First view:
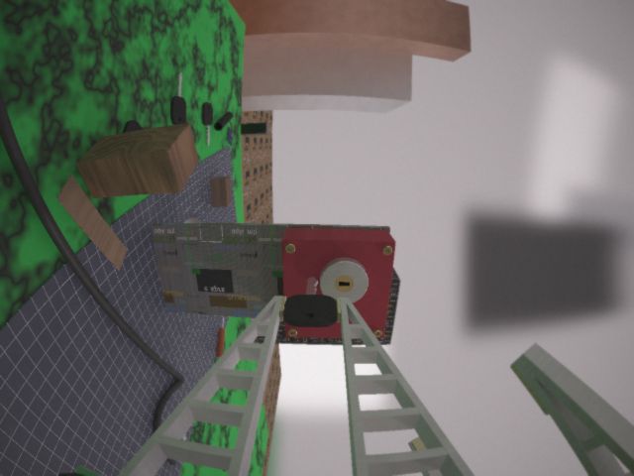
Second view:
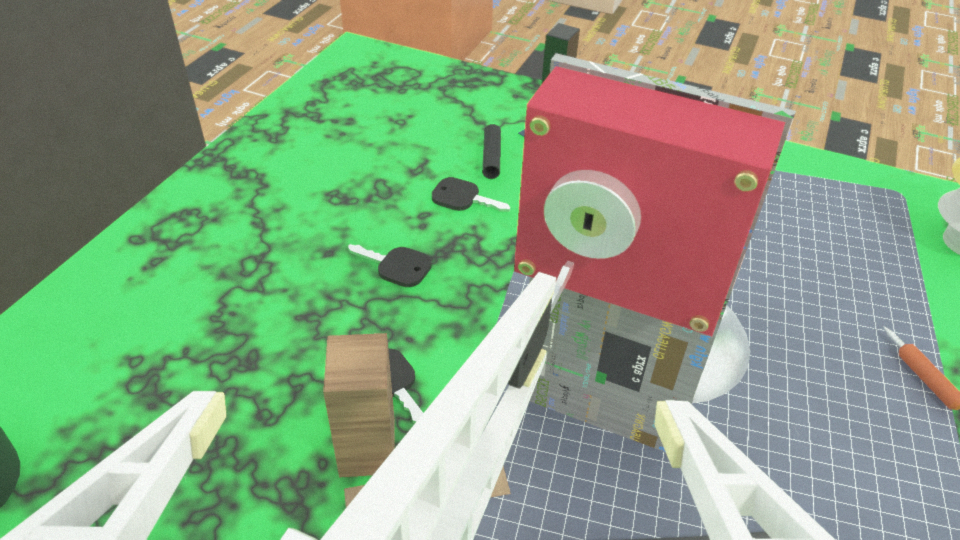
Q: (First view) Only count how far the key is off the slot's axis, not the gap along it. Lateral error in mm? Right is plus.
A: -19.7 mm
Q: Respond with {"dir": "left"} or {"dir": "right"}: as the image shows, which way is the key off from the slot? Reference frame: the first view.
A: {"dir": "left"}
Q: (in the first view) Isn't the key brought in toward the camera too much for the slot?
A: Yes
